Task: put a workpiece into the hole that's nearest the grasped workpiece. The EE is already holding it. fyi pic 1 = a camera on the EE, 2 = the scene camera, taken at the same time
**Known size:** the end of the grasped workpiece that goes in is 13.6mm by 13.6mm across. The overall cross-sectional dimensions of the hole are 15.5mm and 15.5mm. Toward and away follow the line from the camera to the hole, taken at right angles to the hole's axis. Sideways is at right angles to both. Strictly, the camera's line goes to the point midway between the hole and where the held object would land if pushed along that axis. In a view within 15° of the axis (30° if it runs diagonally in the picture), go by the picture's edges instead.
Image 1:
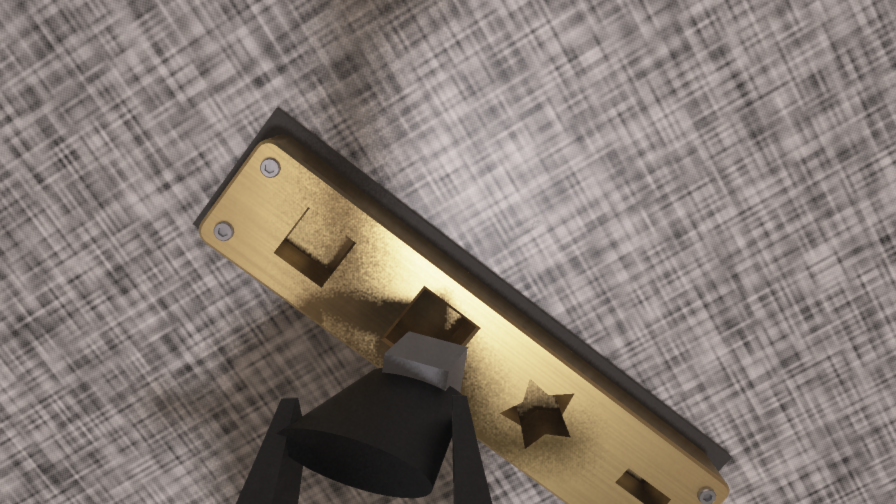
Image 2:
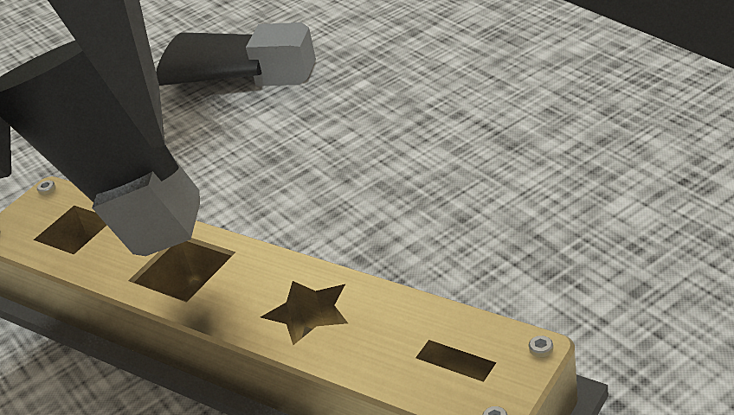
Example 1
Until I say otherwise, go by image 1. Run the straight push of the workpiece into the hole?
Not yet. Swing the workpiece's tail end 18.2° to the right, pivoting on its tip. Turn it 29.3° clockwise, as seen from its tail end. Move the workpiece 1.6 mm to the left and 2.5 mm toward the viewer. Then push it straight in.
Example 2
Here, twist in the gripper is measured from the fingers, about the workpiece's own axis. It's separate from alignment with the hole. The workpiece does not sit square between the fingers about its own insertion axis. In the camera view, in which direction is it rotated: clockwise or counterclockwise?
Clockwise
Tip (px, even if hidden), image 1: [437, 363]
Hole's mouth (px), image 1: [430, 333]
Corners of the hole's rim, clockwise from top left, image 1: [424, 289], [476, 328], [436, 376], [384, 338]
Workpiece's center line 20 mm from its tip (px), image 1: [405, 400]
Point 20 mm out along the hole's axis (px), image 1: [429, 367]
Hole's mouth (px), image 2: [182, 266]
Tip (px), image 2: [173, 229]
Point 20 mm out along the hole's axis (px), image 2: [156, 194]
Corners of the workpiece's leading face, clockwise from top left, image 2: [156, 220], [200, 203], [191, 239], [145, 256]
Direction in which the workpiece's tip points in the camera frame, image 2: [0.46, 0.69, 0.57]
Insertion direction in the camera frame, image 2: [0.16, 0.77, 0.61]
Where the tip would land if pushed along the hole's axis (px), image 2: [188, 272]
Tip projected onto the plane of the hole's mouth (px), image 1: [437, 343]
